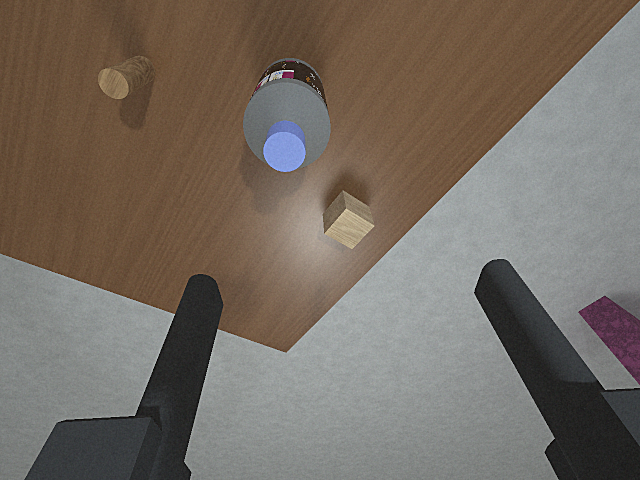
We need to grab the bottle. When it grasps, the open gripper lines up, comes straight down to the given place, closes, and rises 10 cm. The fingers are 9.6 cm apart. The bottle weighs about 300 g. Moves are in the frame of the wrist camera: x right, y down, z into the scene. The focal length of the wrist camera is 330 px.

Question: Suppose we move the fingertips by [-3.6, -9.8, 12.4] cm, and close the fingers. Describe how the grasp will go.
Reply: It's held firmly, and lifts cleanly.
